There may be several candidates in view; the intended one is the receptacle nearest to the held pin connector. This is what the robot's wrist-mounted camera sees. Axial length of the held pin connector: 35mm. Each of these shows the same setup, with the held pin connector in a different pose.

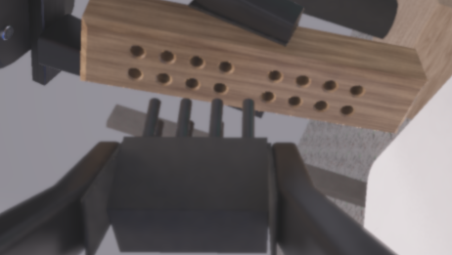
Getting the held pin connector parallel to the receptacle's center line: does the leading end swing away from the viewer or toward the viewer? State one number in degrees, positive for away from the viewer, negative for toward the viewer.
1.2
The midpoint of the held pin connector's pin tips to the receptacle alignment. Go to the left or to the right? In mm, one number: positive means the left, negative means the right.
7.6
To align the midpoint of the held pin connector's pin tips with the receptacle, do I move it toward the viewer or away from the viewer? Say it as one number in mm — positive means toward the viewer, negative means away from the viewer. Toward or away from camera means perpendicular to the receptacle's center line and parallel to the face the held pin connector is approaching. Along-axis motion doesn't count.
3.1

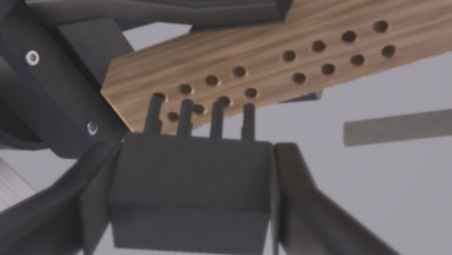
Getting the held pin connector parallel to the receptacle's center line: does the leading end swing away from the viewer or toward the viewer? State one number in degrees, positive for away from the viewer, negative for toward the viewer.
0.0
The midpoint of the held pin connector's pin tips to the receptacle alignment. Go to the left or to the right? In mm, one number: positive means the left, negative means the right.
0.0
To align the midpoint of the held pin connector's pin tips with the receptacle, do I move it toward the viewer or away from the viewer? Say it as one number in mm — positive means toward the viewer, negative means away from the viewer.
0.0

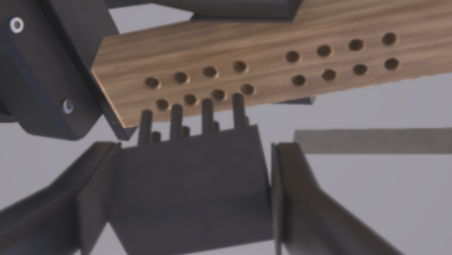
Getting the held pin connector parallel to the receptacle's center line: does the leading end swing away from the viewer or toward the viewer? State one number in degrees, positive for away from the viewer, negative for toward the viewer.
-2.4
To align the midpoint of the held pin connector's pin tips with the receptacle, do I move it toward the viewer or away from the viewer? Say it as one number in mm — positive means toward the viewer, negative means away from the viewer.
5.4

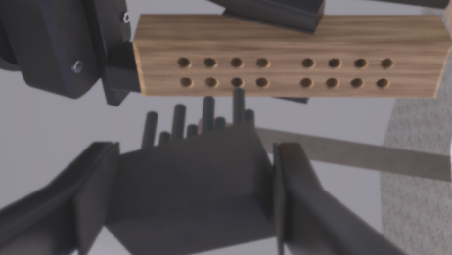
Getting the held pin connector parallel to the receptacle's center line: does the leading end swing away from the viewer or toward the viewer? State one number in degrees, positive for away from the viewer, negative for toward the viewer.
-0.2
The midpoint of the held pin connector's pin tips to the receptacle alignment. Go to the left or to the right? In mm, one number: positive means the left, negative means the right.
-5.5
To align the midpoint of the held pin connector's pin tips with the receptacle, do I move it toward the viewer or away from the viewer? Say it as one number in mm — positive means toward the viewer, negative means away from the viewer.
-7.2

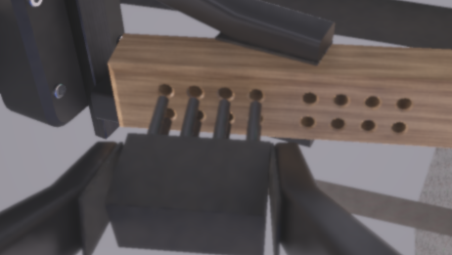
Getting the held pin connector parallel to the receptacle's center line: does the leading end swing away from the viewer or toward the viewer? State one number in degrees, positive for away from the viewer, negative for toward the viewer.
5.8
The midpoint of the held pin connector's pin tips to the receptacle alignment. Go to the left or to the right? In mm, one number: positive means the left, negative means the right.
0.3
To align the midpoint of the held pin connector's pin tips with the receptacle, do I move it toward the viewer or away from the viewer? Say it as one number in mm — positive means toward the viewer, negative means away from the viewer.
0.2

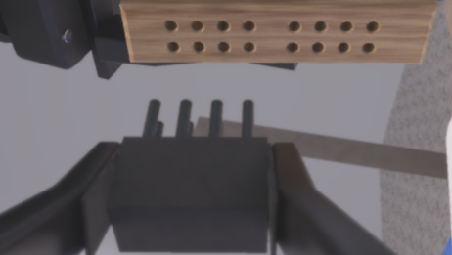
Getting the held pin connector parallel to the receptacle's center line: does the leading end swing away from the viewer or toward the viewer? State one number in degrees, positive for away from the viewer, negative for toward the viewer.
0.0
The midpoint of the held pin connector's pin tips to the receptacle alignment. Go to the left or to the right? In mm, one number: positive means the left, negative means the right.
0.0
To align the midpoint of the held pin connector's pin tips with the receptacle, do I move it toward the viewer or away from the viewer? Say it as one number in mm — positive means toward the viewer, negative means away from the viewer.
0.0

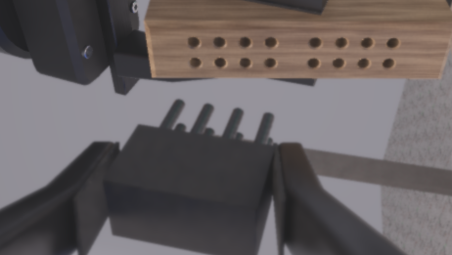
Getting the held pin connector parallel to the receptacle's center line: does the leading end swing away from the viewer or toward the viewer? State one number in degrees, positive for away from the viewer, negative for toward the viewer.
-5.0
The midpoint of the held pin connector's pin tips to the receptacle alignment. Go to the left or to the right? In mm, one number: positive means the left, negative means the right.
-1.4
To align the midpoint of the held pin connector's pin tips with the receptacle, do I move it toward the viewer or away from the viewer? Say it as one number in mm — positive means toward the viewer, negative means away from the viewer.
-1.5

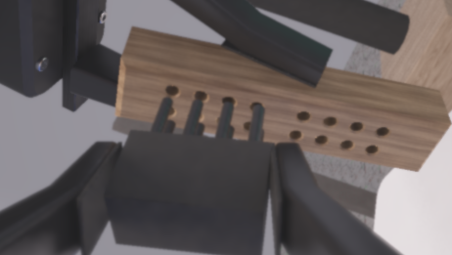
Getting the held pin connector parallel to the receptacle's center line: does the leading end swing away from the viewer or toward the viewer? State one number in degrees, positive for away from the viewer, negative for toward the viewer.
-1.2
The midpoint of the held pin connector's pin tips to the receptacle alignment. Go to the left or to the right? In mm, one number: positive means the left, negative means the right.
0.6
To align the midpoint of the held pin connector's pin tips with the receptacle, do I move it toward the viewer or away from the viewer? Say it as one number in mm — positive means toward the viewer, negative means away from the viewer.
-6.1
